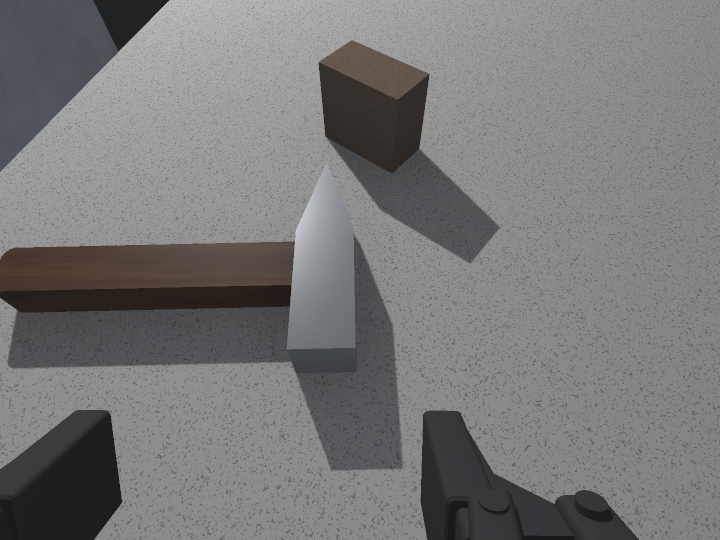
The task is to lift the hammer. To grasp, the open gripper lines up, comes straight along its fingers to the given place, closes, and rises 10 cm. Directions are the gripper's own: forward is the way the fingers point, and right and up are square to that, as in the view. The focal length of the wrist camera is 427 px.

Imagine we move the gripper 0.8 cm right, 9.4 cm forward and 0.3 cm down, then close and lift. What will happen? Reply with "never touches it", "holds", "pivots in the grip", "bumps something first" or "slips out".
pivots in the grip
